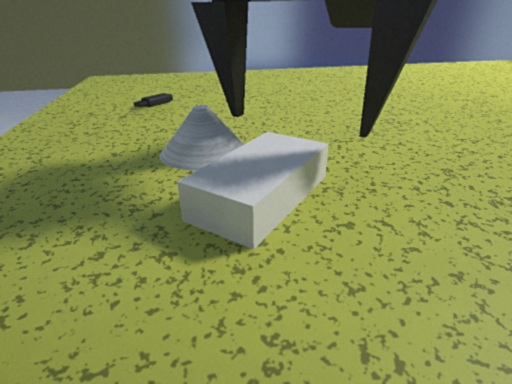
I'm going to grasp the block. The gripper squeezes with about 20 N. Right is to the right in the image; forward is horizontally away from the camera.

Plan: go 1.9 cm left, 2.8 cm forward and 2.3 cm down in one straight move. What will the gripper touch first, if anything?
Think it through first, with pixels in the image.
Path of the gripper's tip: (295, 124) to (266, 143)
Height above the table: 3.2 cm to 0.8 cm
After 1.8 cm, a finger hits the cone at (223, 124).
Answer: The cone
